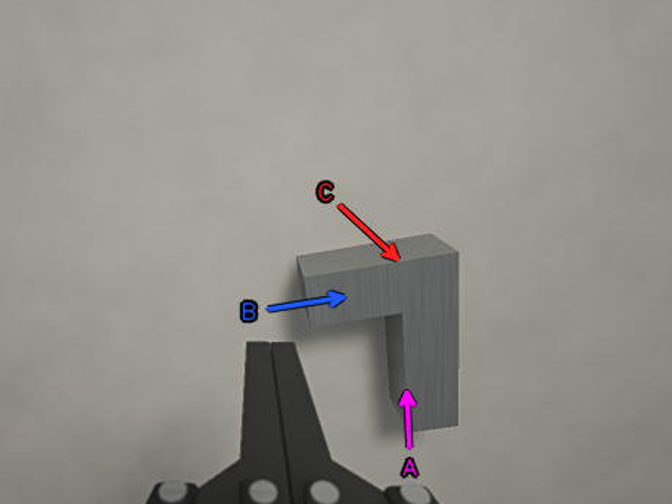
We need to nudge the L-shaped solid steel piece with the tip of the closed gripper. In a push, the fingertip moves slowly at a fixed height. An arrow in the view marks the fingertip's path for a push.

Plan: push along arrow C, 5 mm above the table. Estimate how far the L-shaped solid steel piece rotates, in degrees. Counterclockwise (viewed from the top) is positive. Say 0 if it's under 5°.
-11
